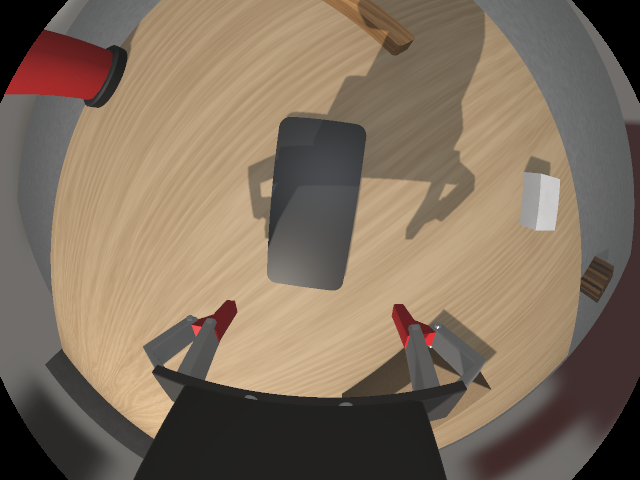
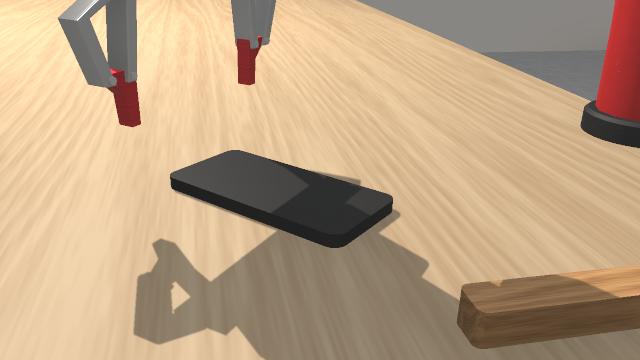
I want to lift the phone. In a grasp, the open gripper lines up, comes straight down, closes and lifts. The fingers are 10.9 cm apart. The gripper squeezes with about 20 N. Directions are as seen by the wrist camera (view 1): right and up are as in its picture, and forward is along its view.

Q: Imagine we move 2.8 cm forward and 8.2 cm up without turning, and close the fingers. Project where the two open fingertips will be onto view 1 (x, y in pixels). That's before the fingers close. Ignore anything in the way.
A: (247, 198) and (381, 197)

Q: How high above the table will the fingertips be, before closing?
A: 0.5 cm

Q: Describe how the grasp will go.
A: It's held firmly, and lifts cleanly.
